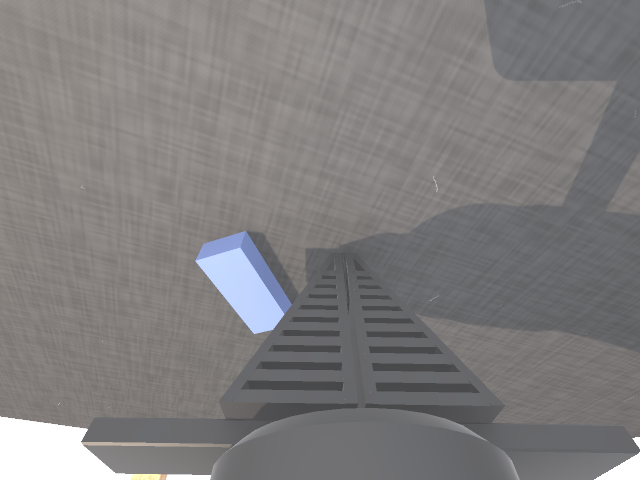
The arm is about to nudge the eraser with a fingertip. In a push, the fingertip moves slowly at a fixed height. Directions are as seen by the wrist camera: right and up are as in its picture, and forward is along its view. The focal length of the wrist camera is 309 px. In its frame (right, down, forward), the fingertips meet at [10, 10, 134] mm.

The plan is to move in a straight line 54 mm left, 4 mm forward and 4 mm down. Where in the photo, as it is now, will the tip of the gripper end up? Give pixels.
[222, 272]

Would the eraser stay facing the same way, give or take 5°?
No
